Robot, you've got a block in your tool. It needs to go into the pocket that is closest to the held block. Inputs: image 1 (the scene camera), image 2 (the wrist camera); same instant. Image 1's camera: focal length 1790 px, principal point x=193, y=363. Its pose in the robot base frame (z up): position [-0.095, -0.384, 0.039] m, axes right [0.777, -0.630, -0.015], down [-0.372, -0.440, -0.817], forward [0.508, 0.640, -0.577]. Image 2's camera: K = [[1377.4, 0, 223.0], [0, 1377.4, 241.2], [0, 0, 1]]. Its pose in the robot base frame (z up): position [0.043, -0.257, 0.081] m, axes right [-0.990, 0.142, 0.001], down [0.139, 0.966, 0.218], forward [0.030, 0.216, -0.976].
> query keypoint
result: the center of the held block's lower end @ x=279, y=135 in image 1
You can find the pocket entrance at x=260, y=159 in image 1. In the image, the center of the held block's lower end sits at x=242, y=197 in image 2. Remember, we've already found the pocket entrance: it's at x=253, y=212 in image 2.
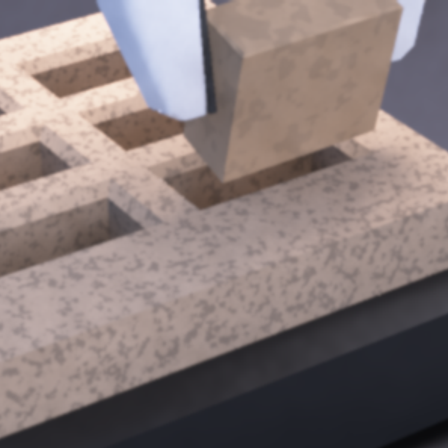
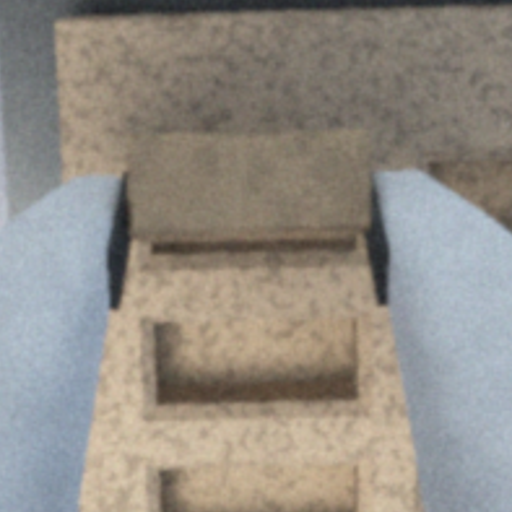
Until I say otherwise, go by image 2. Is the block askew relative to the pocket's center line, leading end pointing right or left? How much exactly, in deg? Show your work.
Leading end at x=242, y=197
20 mm back along its center line: x=249, y=182
If it were straight, that would be at x=245, y=235
The difference has a component of 3.4 px right
At about 10.16 px/mm, that's 3.4 / 10.16 = 0.3 mm
Its tail end leans asin(0.3 / 20) = 1° that way, so its leading end points left
So: 1 degree left

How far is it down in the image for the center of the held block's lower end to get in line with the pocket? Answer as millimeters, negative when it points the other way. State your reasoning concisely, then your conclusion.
Leading end at x=242, y=197, pocket at x=253, y=212
Gap along the axis ≈ 4.4 mm
Pushed straight in, it lands at x=242, y=190
Its miss has a component of 22.0 px up in the image
Scale that way ≈ 8.46 px/mm
Offset = 22.0 / 8.46 = 2.6 mm
So: 2.6

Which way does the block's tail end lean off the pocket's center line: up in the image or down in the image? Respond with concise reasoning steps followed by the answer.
Leading end at x=242, y=197
20 mm back along its center line: x=249, y=182
If it were straight, that would be at x=245, y=235
The difference has a component of 51.7 px up in the image
At about 9.97 px/mm, that's 51.7 / 9.97 = 5.2 mm
Its tail end leans asin(5.2 / 20) = 15° that way, so its leading end points down in the image
So: Up

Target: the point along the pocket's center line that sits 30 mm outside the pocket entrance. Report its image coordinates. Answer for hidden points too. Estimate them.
x=260, y=274

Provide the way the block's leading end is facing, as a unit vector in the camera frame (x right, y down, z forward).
[-0.02, 0.04, 1.00]

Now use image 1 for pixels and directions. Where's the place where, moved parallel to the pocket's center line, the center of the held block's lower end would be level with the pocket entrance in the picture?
x=279, y=165
